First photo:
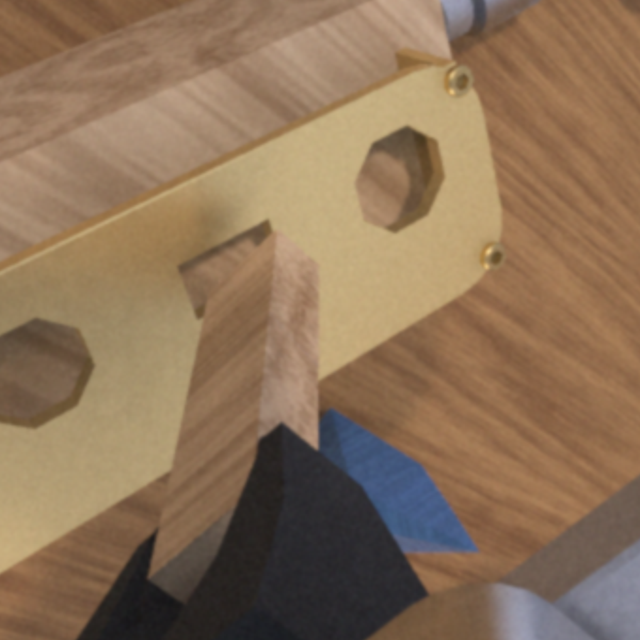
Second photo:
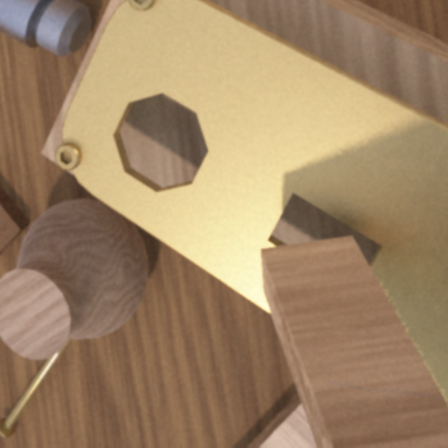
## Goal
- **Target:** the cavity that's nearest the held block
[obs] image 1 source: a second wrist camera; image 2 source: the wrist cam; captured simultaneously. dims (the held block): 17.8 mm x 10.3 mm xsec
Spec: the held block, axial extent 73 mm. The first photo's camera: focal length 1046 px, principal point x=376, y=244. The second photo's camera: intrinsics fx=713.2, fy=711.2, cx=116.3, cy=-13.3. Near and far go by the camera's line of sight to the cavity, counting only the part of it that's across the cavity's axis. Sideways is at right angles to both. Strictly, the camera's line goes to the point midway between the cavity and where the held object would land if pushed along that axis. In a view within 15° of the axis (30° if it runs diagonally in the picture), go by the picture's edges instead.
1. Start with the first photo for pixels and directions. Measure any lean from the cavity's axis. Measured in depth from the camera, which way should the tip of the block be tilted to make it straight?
Toward the camera
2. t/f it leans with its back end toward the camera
true
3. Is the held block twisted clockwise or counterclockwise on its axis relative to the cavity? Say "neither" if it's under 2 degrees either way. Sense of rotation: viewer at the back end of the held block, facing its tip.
counterclockwise
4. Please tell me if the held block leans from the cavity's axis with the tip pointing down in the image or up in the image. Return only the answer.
up
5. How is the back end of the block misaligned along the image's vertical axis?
Tilted down
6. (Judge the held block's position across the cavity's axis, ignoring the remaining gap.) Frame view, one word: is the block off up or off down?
up
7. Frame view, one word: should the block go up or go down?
down
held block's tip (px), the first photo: x=263, y=278
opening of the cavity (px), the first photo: x=233, y=269
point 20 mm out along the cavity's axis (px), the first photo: x=285, y=307
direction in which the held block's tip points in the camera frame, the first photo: [-0.05, -0.42, 0.91]
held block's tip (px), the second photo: x=307, y=263
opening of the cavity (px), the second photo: x=323, y=243
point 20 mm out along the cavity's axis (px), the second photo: x=309, y=282
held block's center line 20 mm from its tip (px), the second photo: x=344, y=346
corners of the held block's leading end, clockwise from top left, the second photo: x=260, y=248, x=352, y=235, x=352, y=278, x=263, y=291
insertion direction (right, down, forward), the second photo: [0.39, -0.03, 0.92]
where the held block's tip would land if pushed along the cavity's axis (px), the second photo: x=314, y=244
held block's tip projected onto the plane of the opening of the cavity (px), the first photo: x=237, y=260
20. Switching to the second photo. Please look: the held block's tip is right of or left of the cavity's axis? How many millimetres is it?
left, 2 mm
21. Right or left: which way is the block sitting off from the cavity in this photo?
left
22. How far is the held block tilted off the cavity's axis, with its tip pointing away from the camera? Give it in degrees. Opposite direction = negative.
-10
